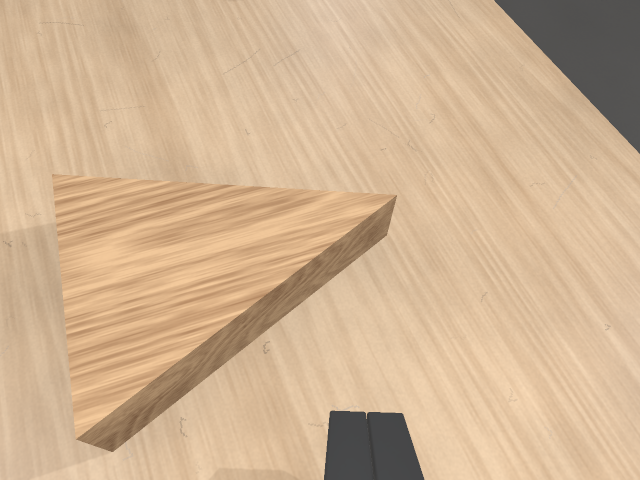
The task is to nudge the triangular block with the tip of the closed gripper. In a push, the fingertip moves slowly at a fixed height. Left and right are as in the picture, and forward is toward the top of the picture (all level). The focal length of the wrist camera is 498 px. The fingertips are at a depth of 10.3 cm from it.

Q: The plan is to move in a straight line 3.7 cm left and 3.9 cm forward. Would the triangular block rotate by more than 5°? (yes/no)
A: no

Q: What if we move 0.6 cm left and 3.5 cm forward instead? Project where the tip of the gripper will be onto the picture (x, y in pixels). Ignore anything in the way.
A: (333, 299)

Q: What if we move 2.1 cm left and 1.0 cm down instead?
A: (264, 461)

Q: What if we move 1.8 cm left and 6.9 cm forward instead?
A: (286, 183)
